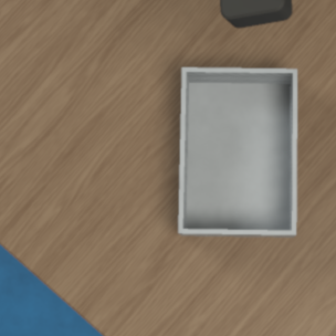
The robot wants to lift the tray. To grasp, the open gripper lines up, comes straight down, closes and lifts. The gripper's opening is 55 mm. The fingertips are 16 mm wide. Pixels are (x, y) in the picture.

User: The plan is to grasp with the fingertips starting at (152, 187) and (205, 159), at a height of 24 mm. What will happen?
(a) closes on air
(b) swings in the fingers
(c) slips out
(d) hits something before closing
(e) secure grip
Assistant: e
